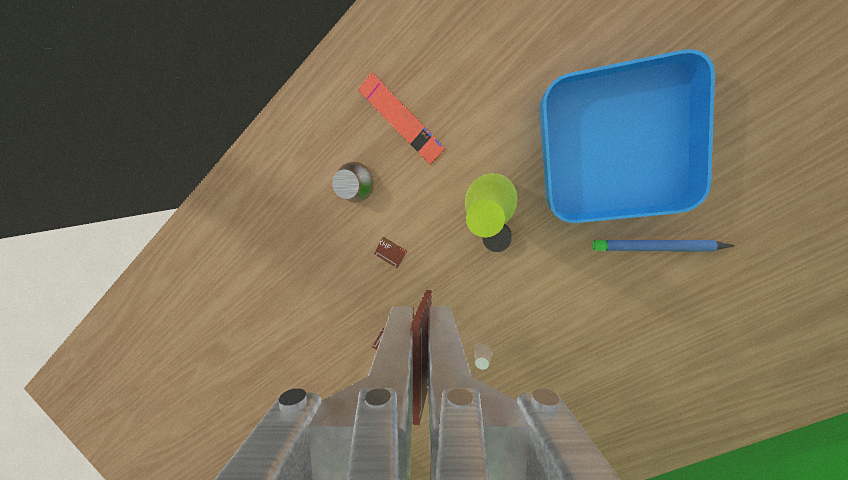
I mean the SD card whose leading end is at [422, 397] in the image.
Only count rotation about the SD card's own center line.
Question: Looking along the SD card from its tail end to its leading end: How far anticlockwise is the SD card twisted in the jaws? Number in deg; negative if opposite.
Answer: -9
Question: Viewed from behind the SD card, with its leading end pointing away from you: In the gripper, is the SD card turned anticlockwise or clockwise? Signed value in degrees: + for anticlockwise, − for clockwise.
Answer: -9
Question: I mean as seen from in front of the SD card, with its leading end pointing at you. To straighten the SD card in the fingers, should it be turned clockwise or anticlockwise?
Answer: Clockwise
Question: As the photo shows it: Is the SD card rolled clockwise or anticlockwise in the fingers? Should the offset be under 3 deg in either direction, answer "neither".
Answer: Clockwise
